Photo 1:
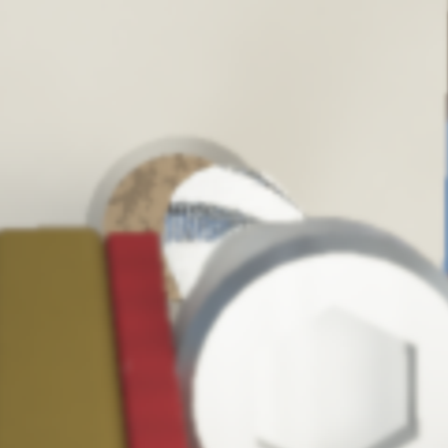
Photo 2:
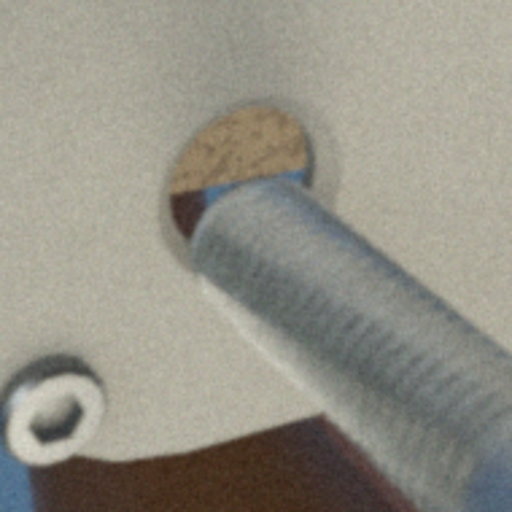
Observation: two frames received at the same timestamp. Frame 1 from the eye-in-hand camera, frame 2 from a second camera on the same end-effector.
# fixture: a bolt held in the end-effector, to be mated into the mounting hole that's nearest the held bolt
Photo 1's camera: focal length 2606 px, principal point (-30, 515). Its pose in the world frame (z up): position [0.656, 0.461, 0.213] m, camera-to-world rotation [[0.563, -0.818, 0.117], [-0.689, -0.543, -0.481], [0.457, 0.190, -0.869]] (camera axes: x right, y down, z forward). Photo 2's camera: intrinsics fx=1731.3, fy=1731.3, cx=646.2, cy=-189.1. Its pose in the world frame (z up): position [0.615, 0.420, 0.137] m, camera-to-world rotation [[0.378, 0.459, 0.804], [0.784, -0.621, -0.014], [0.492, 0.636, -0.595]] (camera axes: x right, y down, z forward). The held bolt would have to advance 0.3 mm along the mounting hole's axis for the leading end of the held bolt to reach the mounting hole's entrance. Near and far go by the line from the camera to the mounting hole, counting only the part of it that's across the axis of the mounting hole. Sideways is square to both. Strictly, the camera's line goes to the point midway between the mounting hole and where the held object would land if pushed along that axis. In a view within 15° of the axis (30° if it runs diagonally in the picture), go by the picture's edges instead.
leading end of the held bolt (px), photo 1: (228, 230)
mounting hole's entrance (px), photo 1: (179, 231)
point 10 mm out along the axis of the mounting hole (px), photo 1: (199, 252)
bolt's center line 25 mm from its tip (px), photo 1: (265, 288)
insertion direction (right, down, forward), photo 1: [-0.03, -0.22, 0.97]
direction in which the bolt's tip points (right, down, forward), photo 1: [0.02, -0.22, 0.98]
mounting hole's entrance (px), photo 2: (253, 189)
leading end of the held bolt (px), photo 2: (252, 238)
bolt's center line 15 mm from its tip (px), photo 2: (380, 353)
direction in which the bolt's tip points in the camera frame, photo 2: [-0.60, -0.19, 0.77]
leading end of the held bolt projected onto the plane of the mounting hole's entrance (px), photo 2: (250, 235)
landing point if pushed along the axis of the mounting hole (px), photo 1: (227, 230)
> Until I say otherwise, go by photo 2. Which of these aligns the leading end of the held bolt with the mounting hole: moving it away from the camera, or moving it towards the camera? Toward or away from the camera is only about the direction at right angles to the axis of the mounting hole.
towards
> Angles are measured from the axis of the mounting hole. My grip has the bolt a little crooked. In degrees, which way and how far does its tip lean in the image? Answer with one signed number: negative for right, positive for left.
2.1°
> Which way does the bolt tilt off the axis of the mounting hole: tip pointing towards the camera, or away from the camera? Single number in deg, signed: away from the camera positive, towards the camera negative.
2.2
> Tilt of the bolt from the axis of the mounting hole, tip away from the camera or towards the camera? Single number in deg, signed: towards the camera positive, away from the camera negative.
-2.2
